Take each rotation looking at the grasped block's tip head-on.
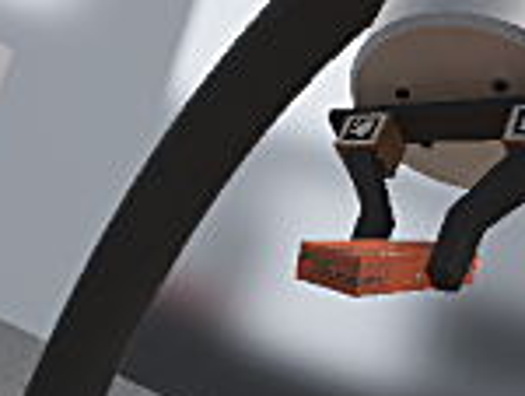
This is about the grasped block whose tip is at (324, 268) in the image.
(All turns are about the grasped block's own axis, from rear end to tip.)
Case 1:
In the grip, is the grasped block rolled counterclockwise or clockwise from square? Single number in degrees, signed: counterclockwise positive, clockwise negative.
-9
